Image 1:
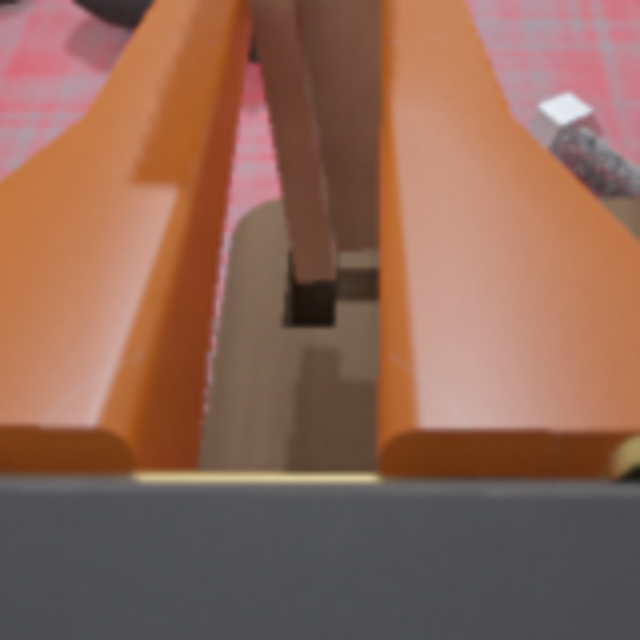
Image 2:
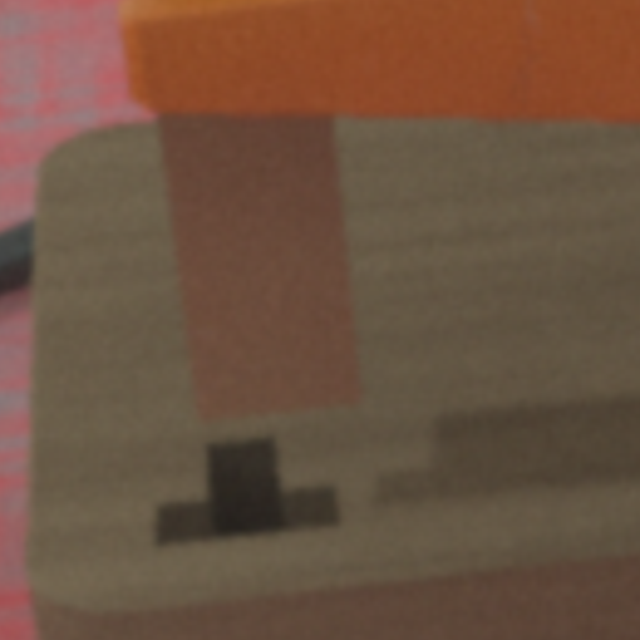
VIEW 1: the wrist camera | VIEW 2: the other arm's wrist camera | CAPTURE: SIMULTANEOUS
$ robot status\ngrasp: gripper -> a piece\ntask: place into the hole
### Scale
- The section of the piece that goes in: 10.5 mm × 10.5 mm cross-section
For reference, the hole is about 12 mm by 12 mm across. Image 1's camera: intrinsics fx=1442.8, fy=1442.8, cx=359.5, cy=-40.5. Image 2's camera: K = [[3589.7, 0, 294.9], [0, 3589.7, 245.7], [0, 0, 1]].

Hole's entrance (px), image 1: (346, 285)
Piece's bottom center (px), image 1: (354, 239)
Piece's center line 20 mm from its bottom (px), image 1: (329, 63)
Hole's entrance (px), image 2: (243, 486)
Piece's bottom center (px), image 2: (275, 365)
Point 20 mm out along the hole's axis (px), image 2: (209, 217)
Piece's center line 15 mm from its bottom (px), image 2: (252, 170)
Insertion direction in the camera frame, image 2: [0.10, 0.88, 0.47]
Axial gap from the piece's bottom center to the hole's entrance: 8.3 mm
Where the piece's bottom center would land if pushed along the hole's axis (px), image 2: (288, 474)
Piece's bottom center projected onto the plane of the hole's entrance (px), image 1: (355, 306)
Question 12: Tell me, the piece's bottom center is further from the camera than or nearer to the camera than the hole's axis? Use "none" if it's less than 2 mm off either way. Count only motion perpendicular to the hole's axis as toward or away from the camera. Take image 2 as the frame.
none
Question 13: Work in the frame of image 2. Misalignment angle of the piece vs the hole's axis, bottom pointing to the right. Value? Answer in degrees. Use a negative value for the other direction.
0
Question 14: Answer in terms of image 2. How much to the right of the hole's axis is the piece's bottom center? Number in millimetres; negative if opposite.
+3.0
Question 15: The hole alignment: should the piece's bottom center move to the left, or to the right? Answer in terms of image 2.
Left
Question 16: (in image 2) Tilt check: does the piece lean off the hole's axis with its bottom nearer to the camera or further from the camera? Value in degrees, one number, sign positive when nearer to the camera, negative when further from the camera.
-6
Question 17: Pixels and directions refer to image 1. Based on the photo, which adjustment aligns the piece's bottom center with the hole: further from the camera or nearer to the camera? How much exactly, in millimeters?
Further, 3.0 mm
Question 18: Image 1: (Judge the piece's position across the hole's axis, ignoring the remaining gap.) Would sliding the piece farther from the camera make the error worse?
No
